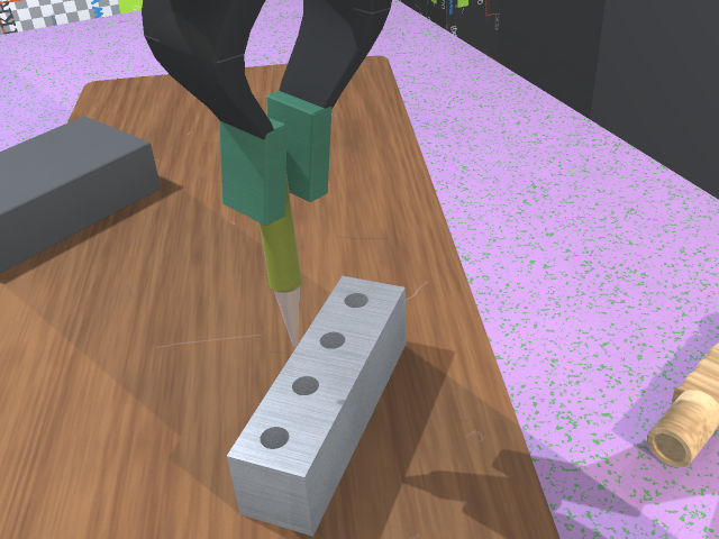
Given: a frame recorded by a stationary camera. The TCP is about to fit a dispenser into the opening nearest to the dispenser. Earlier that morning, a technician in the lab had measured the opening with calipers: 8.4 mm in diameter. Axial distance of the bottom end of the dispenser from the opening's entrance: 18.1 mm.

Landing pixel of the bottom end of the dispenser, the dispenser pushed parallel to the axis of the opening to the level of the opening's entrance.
(301, 390)

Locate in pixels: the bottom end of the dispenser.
(295, 345)

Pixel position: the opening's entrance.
(305, 385)

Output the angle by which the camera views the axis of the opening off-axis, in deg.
46

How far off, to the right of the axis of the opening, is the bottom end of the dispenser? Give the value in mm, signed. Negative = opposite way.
-1.4

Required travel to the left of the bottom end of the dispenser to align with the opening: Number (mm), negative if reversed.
-1.4

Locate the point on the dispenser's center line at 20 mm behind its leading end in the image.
(286, 284)

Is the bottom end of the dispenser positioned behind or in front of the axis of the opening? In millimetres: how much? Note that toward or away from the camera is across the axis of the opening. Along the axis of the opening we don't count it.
1.7 mm in front

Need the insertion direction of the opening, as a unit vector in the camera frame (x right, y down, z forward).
[0.05, 0.81, 0.59]

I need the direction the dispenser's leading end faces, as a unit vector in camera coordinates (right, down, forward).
[0.10, 0.90, 0.42]

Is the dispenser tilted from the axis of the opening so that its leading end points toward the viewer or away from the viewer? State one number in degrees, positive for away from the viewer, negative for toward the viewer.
-12

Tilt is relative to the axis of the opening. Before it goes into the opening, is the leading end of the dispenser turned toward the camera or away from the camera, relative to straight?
toward
